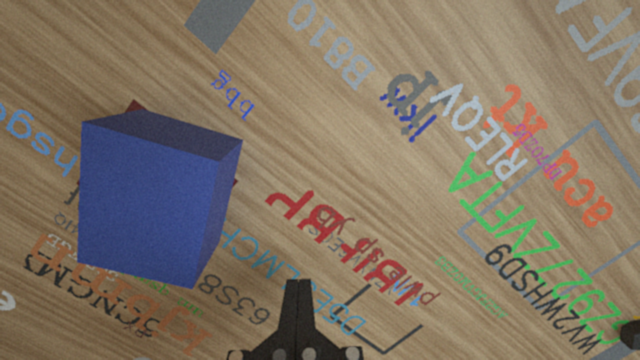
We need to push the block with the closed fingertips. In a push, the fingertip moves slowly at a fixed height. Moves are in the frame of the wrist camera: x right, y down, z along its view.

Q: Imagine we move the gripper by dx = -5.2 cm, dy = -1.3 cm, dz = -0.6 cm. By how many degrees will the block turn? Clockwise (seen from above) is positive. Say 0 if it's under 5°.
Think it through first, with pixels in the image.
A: The push goes from (300, 292) to (181, 268).
In the image, it goes mostly left.
The center of mass is at (166, 196). Projected to the push's height, it's at (159, 202).
The push's line passes below the center of mass.
Pushing left, below the center of mass, turns it clockwise.
Answer: 25

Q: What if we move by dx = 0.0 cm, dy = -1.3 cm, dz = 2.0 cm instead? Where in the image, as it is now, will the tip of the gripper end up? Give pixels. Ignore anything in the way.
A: (302, 253)

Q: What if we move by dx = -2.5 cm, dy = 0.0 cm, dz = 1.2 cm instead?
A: (252, 283)
